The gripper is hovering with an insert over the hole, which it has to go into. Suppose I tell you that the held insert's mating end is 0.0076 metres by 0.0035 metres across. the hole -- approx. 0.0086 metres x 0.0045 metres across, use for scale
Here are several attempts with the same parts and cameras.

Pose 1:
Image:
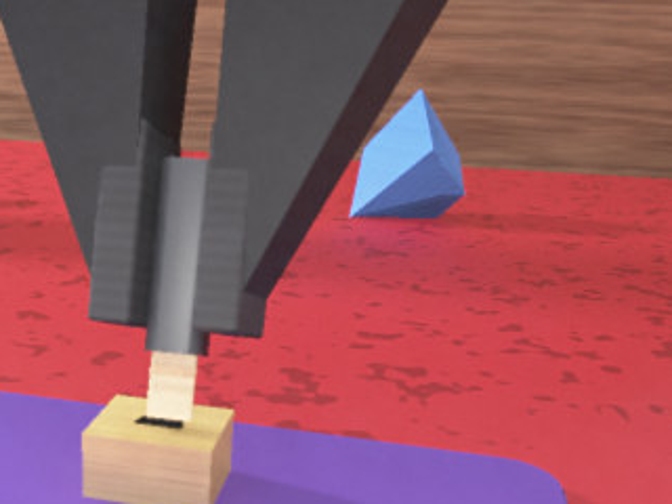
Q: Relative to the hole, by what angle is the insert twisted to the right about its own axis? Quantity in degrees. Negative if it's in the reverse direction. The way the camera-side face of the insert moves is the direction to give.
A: +2
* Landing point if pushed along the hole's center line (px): (170, 426)

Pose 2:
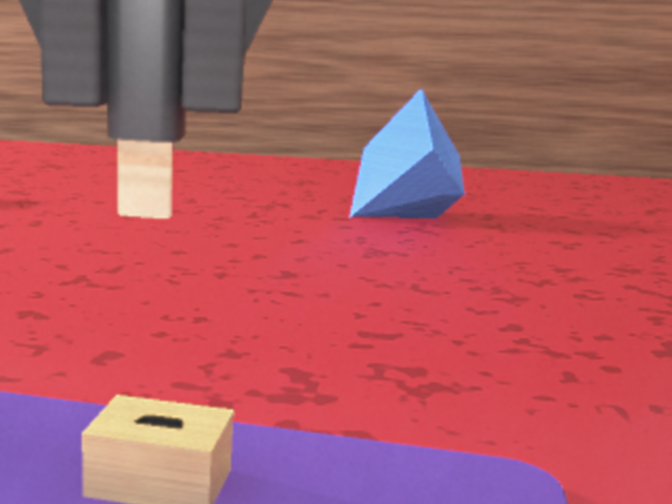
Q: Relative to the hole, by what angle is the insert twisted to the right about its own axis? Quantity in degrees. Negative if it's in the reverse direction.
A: +6
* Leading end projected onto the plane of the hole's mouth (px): (143, 443)

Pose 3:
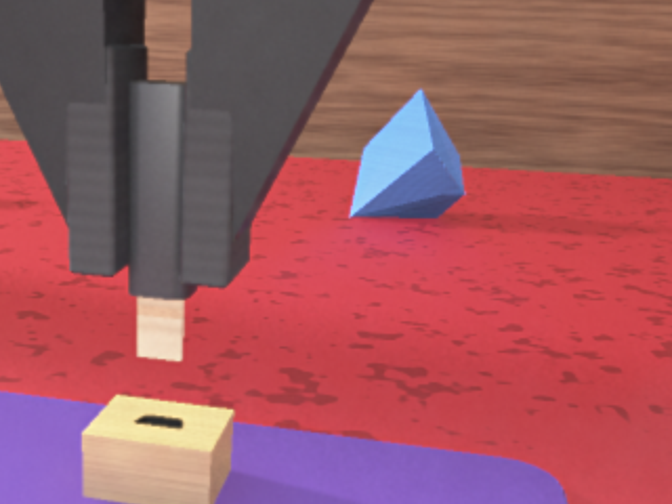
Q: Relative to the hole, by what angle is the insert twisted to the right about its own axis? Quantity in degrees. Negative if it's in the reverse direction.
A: 0
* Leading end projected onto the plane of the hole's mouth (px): (160, 421)

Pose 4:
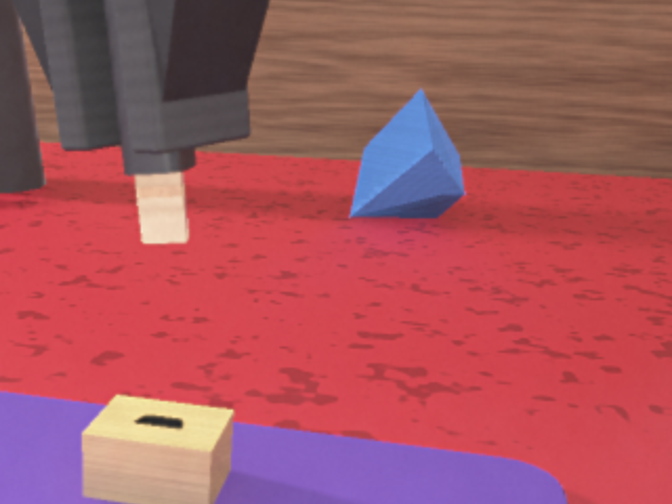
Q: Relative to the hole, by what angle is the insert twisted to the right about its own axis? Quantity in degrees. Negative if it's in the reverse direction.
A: -5
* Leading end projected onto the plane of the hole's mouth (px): (164, 413)

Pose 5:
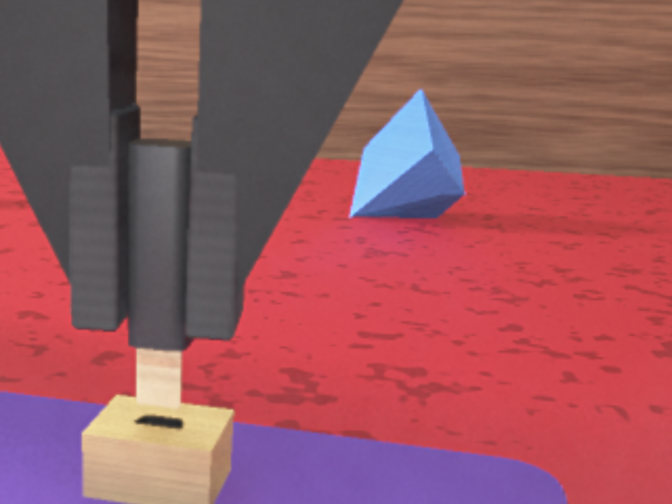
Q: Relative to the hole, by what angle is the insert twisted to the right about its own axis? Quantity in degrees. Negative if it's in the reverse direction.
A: 0
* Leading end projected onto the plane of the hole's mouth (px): (160, 422)

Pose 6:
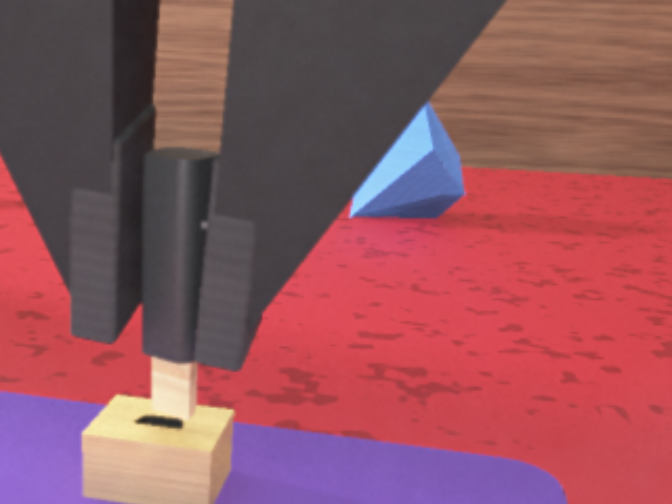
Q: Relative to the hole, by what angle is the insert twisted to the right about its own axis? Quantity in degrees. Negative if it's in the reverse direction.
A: -21
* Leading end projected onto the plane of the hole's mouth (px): (175, 425)

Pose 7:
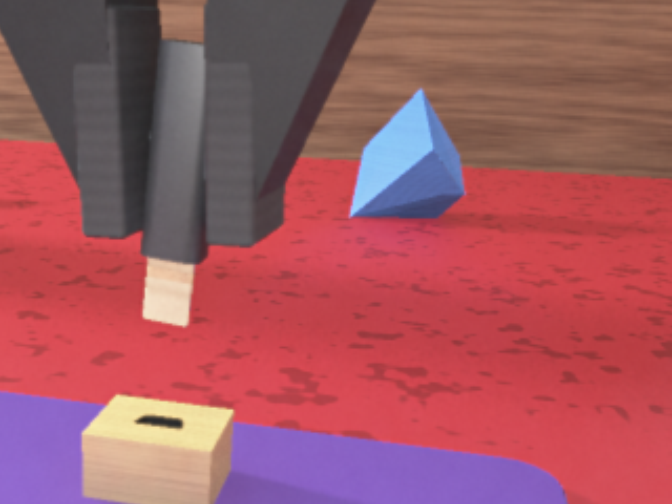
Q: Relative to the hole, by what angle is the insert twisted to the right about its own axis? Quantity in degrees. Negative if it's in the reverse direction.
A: 0
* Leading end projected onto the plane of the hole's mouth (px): (165, 415)

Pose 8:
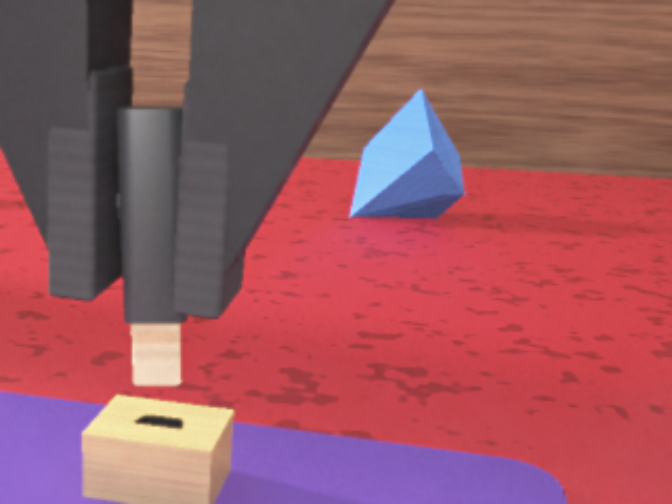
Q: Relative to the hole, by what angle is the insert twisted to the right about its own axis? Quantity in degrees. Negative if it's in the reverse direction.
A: +14
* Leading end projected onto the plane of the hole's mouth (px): (156, 429)
